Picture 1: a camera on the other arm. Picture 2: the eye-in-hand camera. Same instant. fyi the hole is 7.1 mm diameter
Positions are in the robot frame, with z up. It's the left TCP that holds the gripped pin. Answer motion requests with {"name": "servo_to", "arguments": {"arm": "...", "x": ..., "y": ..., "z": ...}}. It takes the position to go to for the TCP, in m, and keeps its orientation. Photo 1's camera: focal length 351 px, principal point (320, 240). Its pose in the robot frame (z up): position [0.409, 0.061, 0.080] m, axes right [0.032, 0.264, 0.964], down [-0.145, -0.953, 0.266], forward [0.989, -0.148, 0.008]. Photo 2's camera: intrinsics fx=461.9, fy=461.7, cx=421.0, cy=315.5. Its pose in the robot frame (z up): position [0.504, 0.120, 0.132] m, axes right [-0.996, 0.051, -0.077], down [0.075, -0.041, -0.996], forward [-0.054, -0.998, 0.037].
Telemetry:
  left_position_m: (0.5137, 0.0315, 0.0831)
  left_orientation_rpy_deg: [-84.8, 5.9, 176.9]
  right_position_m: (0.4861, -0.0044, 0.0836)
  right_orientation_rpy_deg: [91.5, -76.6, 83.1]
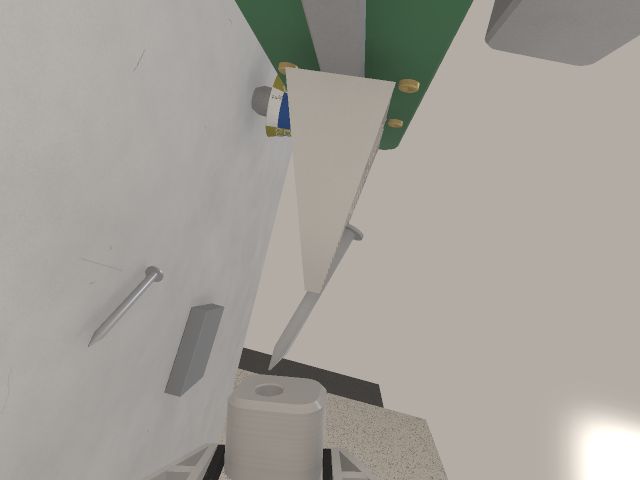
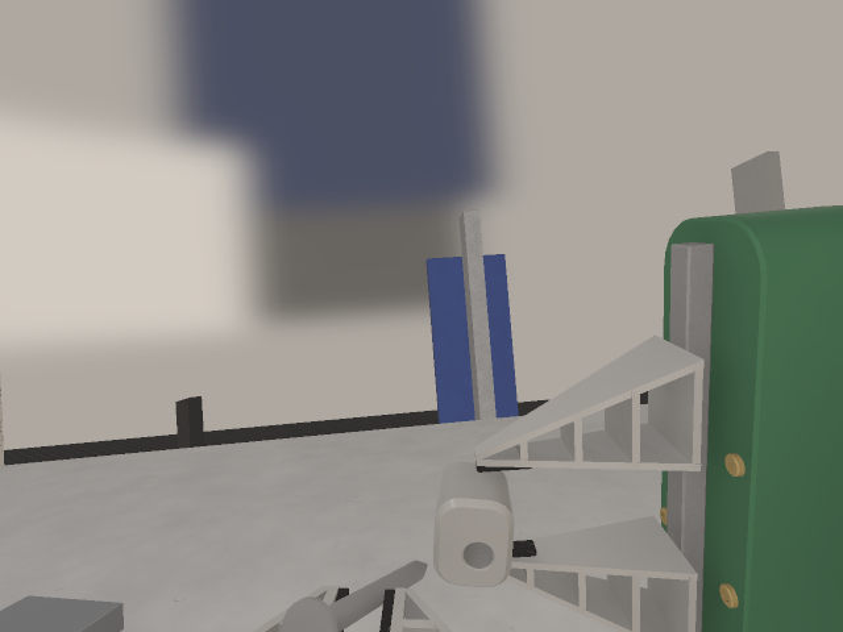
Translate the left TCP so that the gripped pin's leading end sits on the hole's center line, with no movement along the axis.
{"name": "servo_to", "arguments": {"arm": "left", "x": 0.5014, "y": 0.0339, "z": 0.0847}}

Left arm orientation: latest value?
[-84.8, 5.9, 176.9]

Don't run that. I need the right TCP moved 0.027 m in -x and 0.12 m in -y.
{"name": "servo_to", "arguments": {"arm": "right", "x": 0.4591, "y": -0.1244, "z": 0.0836}}
